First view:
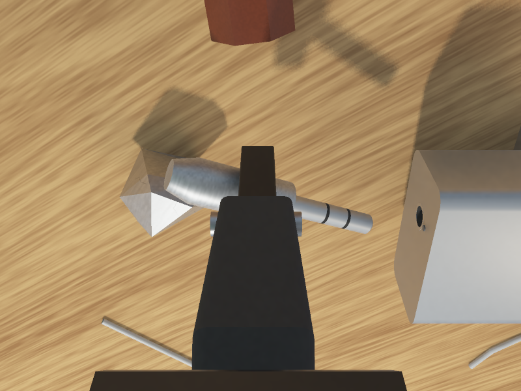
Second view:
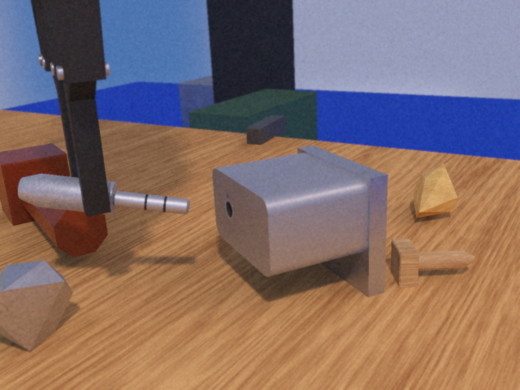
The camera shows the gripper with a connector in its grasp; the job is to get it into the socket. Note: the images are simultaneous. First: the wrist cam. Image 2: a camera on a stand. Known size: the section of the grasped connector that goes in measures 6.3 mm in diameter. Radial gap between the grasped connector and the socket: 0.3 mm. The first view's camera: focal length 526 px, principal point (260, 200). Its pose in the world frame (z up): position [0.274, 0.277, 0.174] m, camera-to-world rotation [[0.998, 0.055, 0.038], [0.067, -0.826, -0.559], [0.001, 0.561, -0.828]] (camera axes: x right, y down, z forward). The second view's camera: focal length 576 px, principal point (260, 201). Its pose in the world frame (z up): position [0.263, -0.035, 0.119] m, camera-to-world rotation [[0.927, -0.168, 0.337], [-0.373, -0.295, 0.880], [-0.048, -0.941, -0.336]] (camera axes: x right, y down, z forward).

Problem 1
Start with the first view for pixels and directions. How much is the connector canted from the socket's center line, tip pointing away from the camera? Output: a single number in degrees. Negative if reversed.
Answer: 22.8
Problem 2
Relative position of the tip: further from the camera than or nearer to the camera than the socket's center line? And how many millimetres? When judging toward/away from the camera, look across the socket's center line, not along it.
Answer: Nearer, 3.7 mm
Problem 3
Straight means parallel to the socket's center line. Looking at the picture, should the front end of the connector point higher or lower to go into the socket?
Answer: higher
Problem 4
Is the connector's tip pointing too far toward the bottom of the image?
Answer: Yes
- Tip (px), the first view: (368, 224)
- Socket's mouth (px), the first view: (419, 216)
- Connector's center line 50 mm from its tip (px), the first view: (222, 187)
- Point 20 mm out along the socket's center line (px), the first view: (357, 216)
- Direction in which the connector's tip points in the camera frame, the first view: [0.90, 0.22, 0.37]
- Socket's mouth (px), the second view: (229, 209)
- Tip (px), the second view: (189, 206)
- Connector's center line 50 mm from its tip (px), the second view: (62, 192)
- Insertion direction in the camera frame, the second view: [0.90, -0.19, 0.39]
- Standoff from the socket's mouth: 17.2 mm
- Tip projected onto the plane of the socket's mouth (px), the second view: (228, 199)
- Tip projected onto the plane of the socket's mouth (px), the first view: (423, 224)
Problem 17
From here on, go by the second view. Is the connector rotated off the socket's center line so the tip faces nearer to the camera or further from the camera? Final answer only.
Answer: Nearer
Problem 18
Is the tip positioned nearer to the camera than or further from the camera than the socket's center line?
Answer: Nearer
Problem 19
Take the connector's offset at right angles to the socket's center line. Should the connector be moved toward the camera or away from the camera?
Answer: away from the camera
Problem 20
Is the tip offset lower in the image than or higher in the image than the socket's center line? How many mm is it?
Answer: Higher, 4.2 mm
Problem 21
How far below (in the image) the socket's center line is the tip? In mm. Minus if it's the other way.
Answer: -4.2
